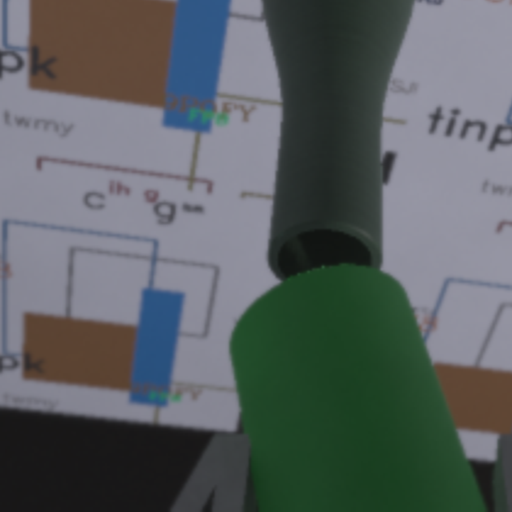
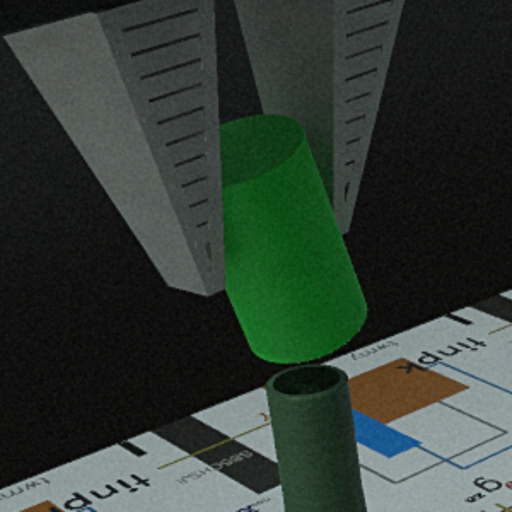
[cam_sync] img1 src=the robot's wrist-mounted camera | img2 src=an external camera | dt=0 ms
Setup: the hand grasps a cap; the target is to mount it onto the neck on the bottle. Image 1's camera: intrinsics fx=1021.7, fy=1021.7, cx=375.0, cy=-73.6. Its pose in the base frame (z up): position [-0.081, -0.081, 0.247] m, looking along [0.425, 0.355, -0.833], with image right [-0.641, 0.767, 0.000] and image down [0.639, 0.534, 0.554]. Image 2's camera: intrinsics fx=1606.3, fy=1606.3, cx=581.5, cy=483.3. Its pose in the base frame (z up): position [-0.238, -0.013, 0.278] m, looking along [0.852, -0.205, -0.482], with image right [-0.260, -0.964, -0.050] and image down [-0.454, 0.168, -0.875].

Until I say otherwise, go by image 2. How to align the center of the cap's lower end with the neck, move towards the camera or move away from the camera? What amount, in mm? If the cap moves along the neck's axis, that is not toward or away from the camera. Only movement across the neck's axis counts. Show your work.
Image 2: leading end at [308, 325], neck at [306, 380]
Image 1: leading end at [320, 326], neck at [324, 261]
Let g be the gap along the axis, d the offset away from image 2's camera, and s the offset to the right in image 2
s ≈ 1.5 mm
In image 2 it looks 8.3 mm out along the axis: 0.91 g + 0.41 d = 8.3
In image 1 it looks -0.1 mm across the axis (right is positive): -0.64 d - 0.77 s = -0.1
Solving: g = 9.9 mm, d = -1.6 mm
Final answer: Away, 1.6 mm
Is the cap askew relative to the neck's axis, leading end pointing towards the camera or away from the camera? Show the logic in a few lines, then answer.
If it were straight, the cap would be seen about 68° from end-on
It's seen about 57° from end-on
Its tail end leans 68 - 57 = 11° towards the camera, so its leading end points away from the camera
Final answer: Away
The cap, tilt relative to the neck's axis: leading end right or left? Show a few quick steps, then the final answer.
Leading end at [308, 325]
30 mm back along its center line: [241, 156]
If it were straight, that would be at [281, 133]
The difference has a component of 42.1 px left
At about 7.14 px/mm, that's 42.1 / 7.14 = 5.9 mm
Its tail end leans asin(5.9 / 30) = 11° that way, so its leading end points right
Final answer: Right
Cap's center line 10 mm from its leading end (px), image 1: [345, 416]
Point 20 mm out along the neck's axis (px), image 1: [316, 435]
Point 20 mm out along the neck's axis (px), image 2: [288, 260]
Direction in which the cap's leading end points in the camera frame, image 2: [0.20, 0.73, 0.66]
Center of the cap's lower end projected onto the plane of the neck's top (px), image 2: [317, 383]
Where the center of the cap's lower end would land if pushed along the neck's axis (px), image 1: [324, 247]
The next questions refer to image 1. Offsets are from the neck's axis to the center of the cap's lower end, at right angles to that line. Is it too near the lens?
Yes
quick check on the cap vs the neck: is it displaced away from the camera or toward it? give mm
toward the camera, 2.3 mm
